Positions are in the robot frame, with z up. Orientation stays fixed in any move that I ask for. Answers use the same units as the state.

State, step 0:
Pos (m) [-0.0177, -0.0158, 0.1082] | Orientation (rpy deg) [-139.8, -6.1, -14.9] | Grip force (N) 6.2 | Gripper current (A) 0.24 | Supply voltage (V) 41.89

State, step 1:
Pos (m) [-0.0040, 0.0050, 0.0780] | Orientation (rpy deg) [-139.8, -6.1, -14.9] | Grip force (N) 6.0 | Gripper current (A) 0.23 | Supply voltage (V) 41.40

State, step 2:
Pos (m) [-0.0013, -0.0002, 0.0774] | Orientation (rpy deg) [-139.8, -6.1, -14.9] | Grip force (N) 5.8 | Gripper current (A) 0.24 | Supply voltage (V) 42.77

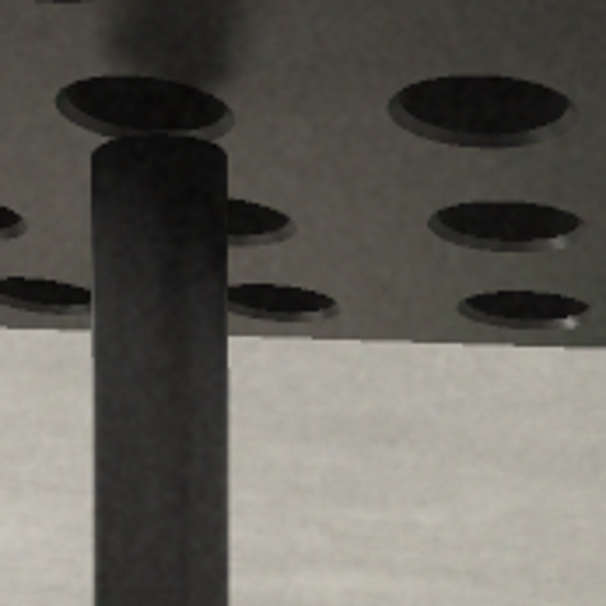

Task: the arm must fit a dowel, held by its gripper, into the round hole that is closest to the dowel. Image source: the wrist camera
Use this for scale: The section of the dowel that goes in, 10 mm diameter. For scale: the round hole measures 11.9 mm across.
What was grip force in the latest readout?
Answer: 5.8 N
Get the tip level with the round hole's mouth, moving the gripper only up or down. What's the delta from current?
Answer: [0.0000, 0.0000, -0.0036]
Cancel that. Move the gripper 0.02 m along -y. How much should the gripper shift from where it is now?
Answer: [0.0000, -0.0200, 0.0000]
